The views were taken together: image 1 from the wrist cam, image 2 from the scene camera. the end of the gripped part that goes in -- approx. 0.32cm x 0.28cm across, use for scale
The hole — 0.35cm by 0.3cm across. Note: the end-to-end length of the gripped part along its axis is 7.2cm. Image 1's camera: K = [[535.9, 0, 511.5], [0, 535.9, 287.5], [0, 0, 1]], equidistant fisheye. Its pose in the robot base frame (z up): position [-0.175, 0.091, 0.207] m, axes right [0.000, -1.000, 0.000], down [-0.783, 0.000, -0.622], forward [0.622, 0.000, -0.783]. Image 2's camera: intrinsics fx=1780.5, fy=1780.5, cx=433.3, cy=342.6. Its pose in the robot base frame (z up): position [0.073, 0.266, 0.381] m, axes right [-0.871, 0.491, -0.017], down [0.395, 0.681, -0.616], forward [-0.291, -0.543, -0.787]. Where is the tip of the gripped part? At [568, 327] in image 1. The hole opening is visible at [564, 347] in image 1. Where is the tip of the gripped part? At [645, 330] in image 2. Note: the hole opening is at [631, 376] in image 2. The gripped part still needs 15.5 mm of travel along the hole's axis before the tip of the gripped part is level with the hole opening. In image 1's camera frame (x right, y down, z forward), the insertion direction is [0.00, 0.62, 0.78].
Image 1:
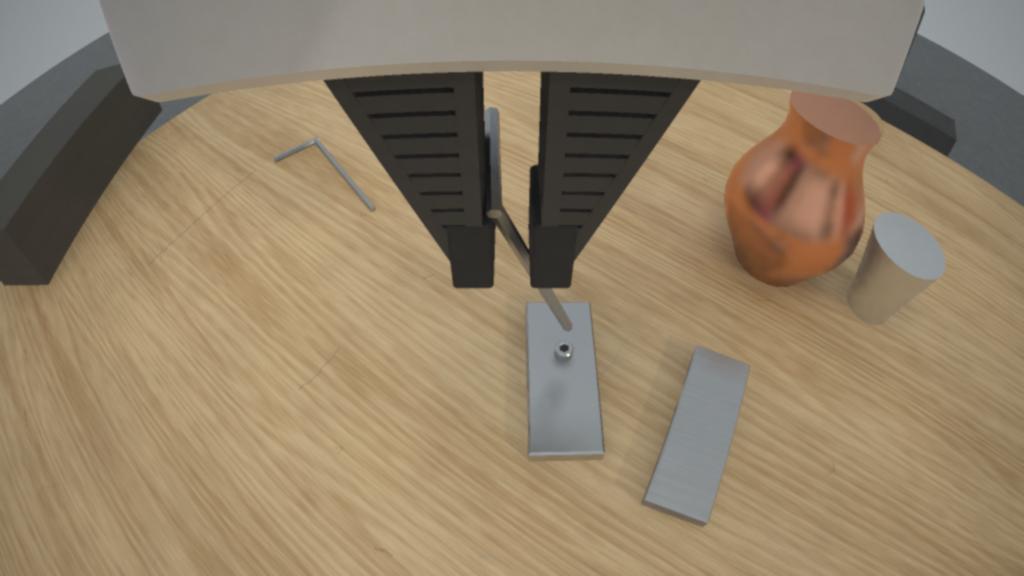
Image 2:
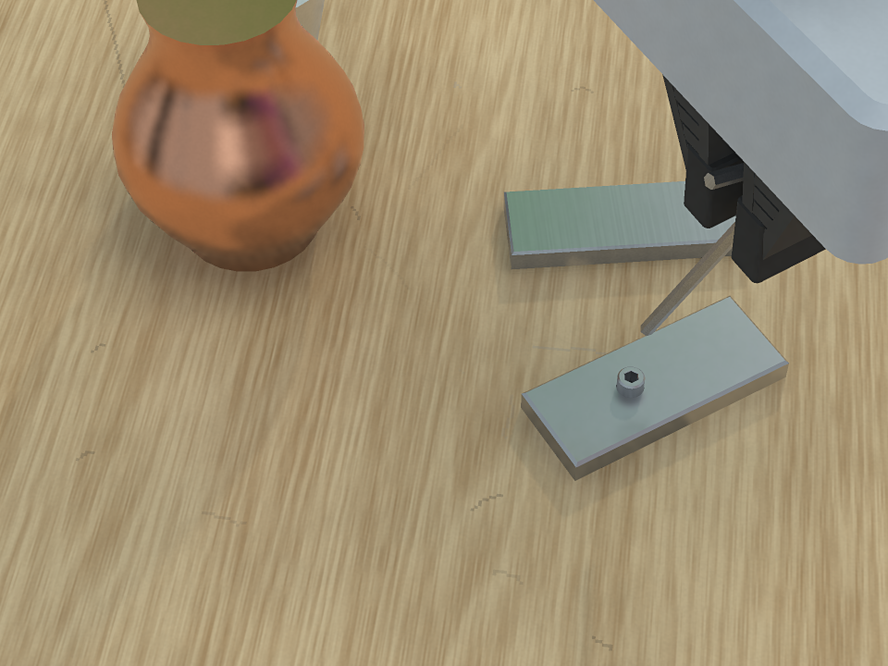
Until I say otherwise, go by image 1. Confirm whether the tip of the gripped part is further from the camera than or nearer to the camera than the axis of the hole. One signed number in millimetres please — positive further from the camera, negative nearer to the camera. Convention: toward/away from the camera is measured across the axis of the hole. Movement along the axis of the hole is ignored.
-2.4
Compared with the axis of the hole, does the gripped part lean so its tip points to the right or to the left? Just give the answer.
right
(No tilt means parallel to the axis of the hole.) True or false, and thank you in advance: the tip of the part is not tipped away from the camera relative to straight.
False
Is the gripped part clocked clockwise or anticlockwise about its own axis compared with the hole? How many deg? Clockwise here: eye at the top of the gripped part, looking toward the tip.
0 degrees
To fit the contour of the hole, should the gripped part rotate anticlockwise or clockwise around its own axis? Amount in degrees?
0 degrees
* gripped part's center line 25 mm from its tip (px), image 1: [549, 296]
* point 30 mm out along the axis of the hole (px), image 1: [572, 291]
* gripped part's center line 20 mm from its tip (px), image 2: [686, 285]
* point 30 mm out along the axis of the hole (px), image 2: [641, 292]
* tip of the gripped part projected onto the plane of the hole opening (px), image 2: [640, 372]
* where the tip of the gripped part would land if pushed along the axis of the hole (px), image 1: [564, 353]
